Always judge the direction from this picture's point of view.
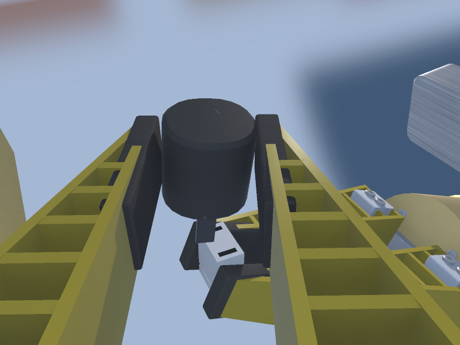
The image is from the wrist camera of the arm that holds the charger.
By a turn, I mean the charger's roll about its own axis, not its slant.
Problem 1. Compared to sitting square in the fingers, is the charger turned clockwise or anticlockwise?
anticlockwise
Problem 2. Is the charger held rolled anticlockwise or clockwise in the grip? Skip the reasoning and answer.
anticlockwise
